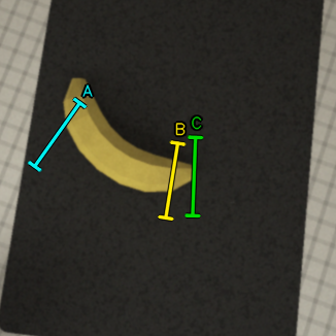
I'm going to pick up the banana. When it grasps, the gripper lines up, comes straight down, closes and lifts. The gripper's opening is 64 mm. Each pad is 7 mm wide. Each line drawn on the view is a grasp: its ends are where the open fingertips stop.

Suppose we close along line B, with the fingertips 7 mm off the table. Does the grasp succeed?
Yes
